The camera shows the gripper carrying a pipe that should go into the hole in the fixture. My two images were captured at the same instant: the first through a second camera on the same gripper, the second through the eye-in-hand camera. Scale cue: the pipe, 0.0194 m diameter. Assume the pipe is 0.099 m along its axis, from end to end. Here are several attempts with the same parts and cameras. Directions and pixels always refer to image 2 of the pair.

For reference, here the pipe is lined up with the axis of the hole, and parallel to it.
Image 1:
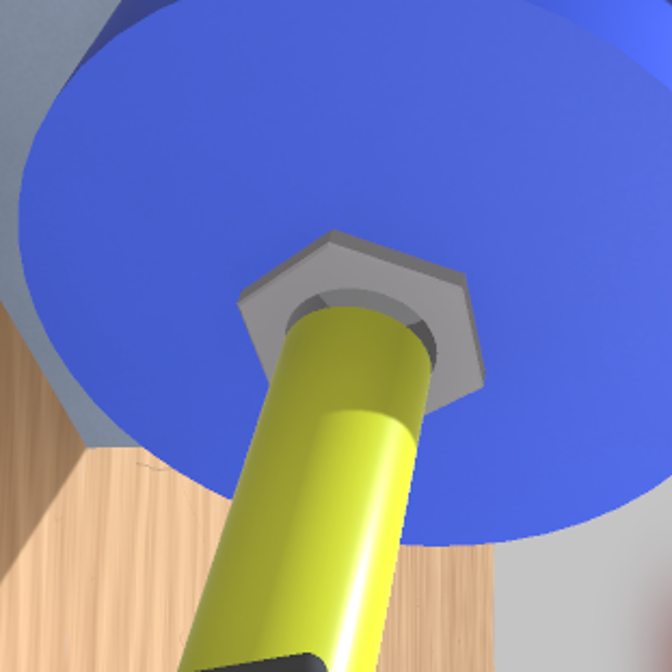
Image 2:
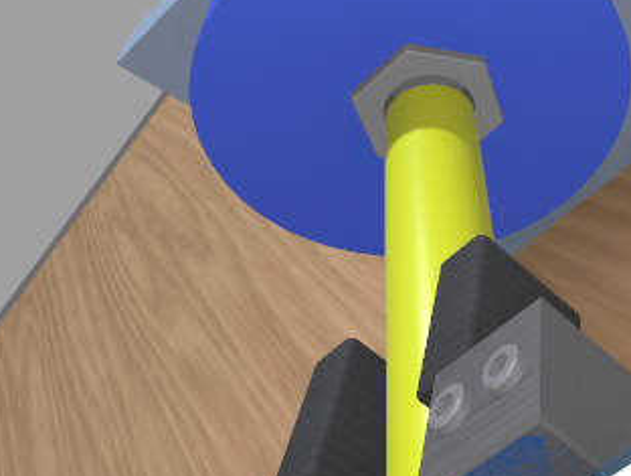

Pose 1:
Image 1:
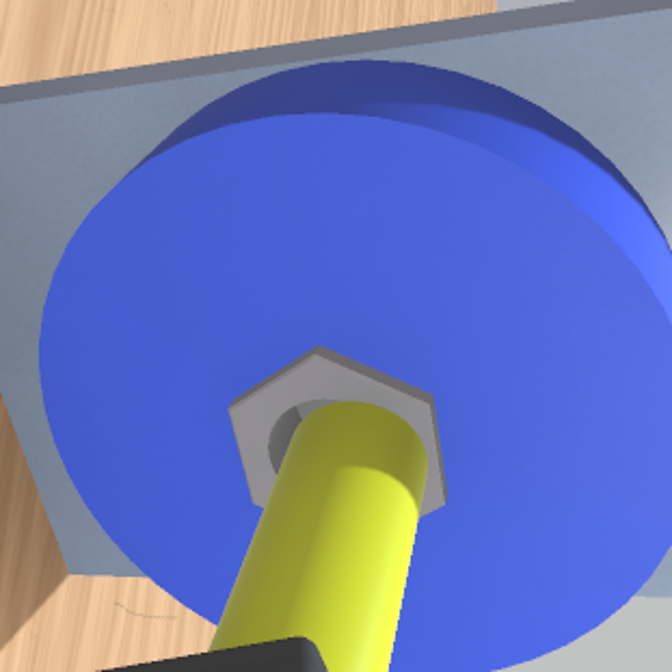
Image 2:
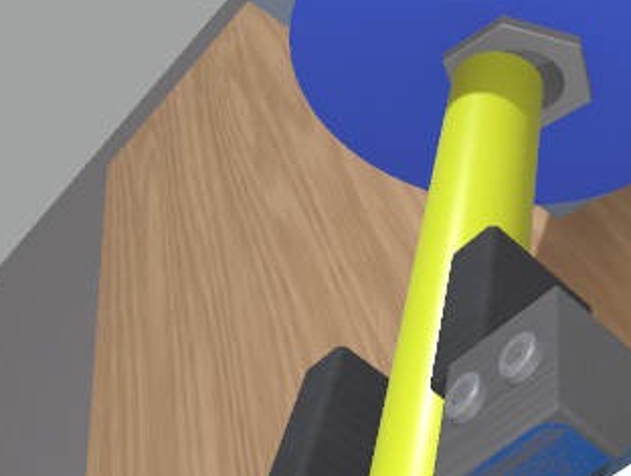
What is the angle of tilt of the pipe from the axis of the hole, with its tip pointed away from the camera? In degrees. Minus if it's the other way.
2
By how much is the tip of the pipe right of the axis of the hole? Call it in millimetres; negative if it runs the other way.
-4.4

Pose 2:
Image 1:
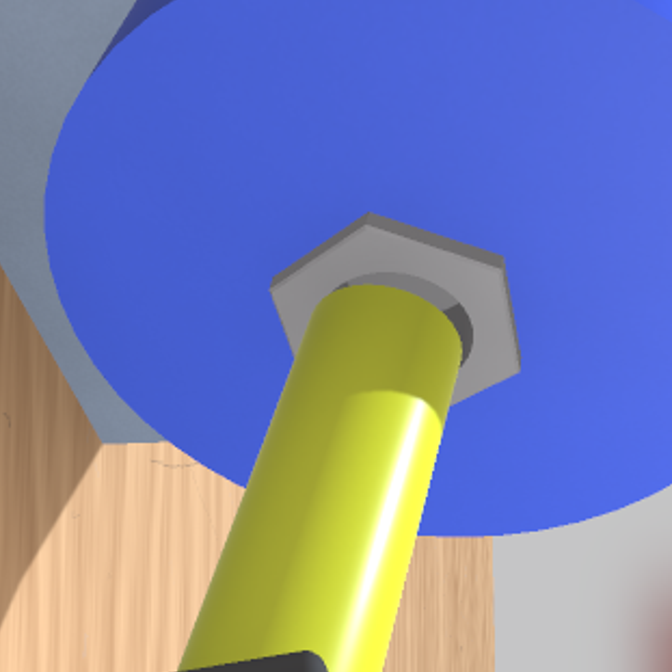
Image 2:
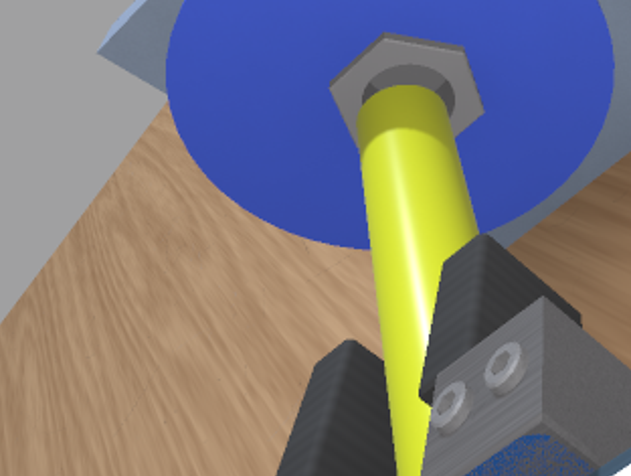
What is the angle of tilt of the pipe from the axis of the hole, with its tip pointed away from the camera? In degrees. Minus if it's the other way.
-2
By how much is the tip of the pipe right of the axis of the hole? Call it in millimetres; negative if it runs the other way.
-1.5

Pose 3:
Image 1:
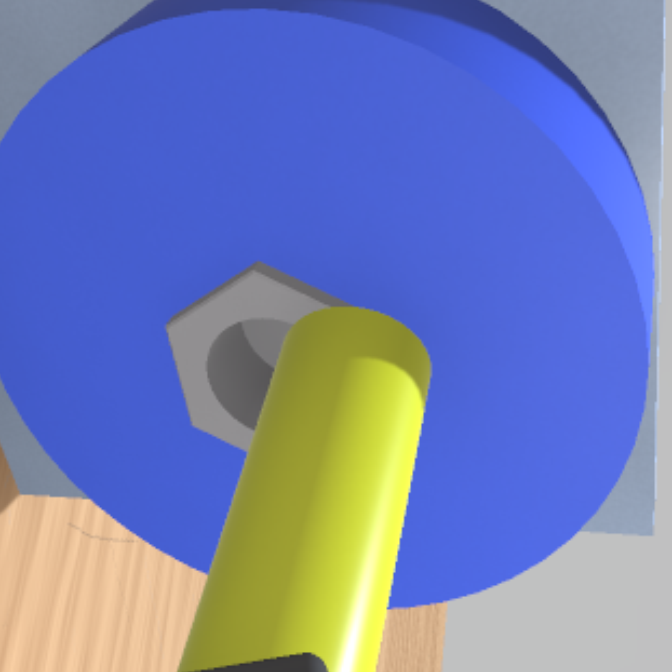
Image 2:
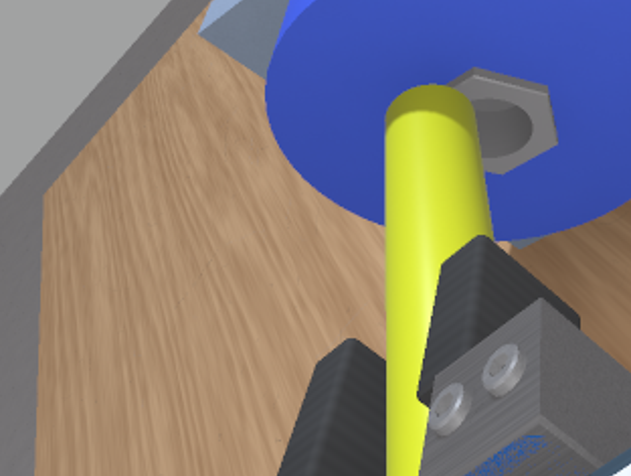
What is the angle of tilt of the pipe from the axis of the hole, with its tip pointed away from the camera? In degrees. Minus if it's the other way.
9
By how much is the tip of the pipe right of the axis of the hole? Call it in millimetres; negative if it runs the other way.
-12.9
